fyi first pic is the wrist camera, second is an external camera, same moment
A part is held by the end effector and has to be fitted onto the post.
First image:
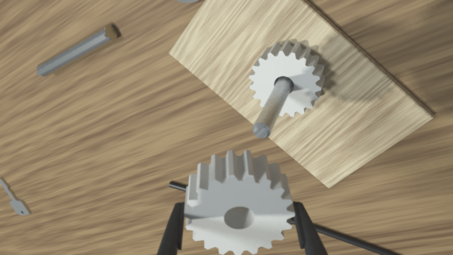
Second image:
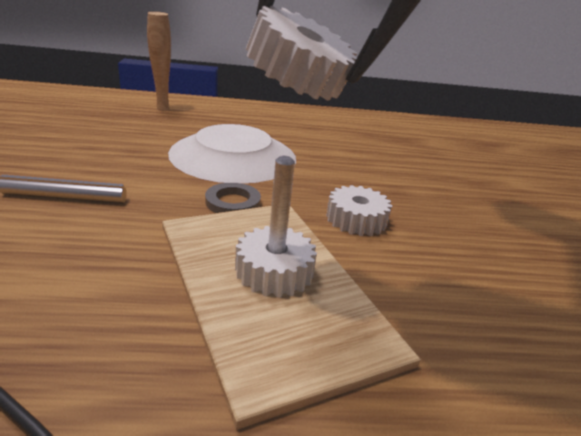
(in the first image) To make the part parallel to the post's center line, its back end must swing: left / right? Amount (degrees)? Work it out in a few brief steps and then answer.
Leading end at x=237, y=191
10 mm back along its center line: x=238, y=207
If it were straight, that would be at x=229, y=207
The difference has a component of 8.1 px right
At about 2.5 px/mm, that's 8.1 / 2.5 = 3.2 mm
Its back end leans asin(3.2 / 10) = 19° that way, so its leading end points left
=> Left, 19°
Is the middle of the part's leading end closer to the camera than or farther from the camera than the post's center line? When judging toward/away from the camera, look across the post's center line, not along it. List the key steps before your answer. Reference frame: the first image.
The first image: leading end at x=237, y=191, post at x=260, y=132
The second image: leading end at x=294, y=69, post at x=285, y=158
Let g be the gap along the axis, d the offset away from the first image's camera, and s the offset to the right in the first image
s ≈ 2.5 mm
In the first image it looks 26.6 mm out along the axis: 0.6 g + 0.8 d - 0.01 s = 26.6
In the second image it looks 36.8 mm out along the axis: 0.92 g - 0.27 d - 0.29 s = 36.8
Solving: g = 41.4 mm, d = 2.2 mm
=> Farther
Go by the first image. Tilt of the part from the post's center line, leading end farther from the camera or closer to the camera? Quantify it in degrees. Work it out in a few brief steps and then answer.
Leading end at x=237, y=191
10 mm back along its center line: x=238, y=207
If it were straight, that would be at x=229, y=207
The difference has a component of 2.4 px closer to the camera
At about 1.7 px/mm, that's 2.4 / 1.7 = 1.4 mm
Its back end leans asin(1.4 / 10) = 8° that way, so its leading end points farther from the camera
=> Farther, 8°
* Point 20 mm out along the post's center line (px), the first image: x=248, y=155
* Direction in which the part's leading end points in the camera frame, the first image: [-0.02, -0.54, 0.84]
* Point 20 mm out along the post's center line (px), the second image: x=289, y=117
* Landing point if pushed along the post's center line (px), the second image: x=285, y=161
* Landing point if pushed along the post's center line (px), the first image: x=263, y=137
